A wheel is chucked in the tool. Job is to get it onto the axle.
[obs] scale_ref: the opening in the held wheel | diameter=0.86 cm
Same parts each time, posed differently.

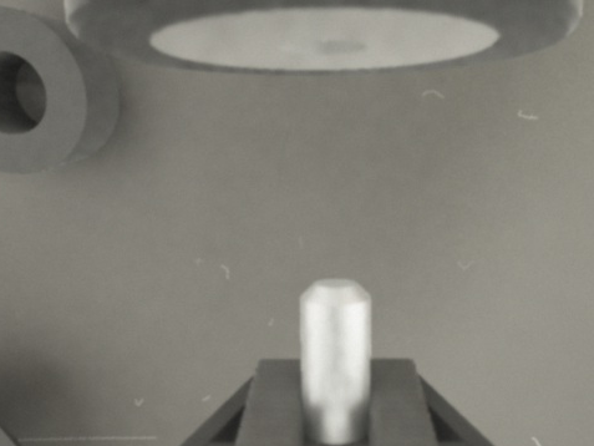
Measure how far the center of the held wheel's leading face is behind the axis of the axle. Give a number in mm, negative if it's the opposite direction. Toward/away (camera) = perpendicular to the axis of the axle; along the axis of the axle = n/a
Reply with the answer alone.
-4
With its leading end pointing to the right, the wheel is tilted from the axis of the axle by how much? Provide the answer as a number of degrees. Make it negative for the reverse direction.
0.0
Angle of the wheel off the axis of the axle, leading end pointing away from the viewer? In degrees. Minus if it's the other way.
0.0
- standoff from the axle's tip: 25 mm

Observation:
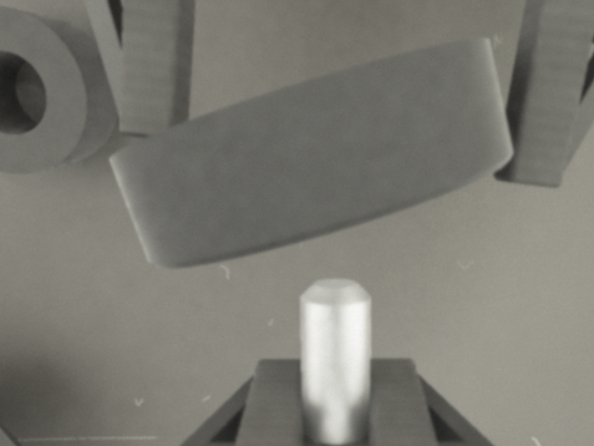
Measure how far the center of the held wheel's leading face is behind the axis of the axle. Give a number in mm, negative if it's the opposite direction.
10
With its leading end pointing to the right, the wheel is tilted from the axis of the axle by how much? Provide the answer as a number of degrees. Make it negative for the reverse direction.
16.1
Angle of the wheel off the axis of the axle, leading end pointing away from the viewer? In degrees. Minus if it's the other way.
0.5
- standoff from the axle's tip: 8 mm
